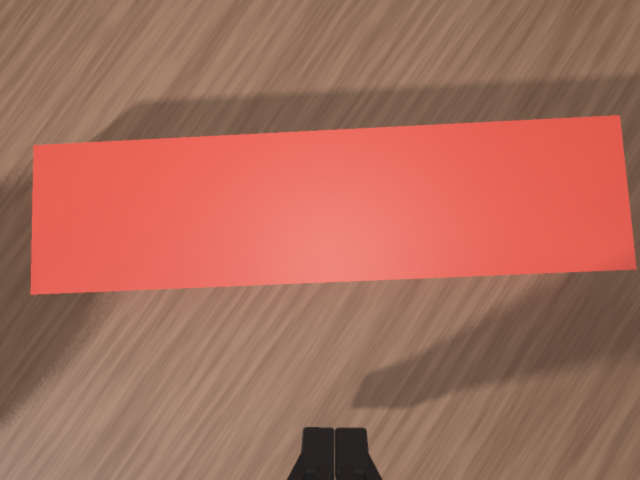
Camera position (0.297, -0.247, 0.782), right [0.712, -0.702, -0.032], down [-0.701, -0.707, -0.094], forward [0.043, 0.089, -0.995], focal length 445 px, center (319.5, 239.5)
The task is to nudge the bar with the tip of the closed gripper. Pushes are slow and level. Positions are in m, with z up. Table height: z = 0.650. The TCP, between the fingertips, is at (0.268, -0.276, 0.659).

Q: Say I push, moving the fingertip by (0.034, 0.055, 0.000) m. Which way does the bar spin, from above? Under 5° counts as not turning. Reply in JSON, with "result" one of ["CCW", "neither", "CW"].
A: {"result": "CW"}

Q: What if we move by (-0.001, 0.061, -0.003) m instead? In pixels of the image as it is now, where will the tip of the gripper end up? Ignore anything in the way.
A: (181, 276)

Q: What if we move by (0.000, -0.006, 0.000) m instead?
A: (349, 452)

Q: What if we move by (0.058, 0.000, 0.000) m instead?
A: (486, 282)

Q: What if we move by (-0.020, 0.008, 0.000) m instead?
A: (261, 467)
